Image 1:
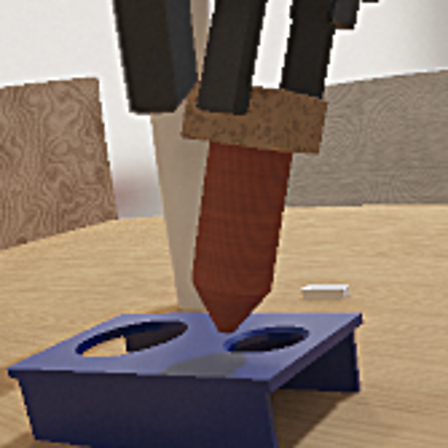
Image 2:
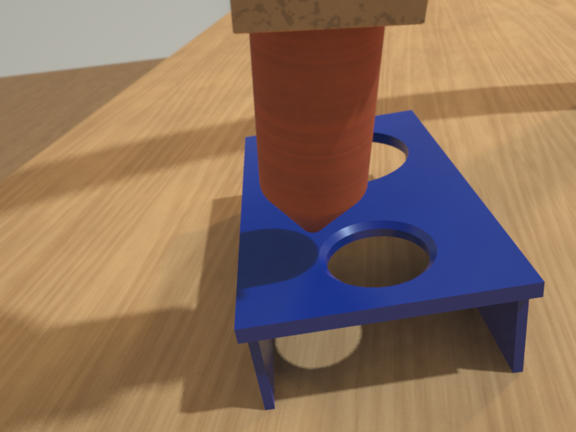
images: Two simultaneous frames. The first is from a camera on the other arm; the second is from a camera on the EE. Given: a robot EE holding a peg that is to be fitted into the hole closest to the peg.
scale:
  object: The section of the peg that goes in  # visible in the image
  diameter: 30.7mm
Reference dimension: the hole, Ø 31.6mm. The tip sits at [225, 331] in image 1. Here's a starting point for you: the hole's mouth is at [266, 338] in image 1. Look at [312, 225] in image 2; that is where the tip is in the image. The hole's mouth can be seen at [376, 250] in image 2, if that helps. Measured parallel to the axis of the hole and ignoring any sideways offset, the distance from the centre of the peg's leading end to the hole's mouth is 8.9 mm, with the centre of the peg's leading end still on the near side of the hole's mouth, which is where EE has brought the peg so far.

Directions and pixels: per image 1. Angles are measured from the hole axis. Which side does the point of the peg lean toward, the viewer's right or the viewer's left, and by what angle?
The viewer's left, 16°
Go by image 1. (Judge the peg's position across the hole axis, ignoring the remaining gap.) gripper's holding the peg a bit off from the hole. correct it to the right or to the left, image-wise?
to the right
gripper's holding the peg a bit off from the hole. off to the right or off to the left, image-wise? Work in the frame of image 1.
to the left
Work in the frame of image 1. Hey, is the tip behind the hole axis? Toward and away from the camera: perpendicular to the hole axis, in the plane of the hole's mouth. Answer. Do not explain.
No
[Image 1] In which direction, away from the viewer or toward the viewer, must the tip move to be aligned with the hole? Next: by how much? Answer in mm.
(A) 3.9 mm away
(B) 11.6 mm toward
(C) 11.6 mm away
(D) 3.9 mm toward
C
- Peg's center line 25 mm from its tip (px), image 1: [233, 267]
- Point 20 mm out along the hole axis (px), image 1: [259, 290]
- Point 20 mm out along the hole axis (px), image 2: [371, 193]
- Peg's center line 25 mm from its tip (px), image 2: [313, 160]
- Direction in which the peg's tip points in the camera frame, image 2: [0.01, 0.73, 0.68]
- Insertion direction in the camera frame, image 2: [0.15, 0.86, 0.49]
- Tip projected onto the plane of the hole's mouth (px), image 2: [316, 249]
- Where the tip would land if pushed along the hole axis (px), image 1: [229, 353]
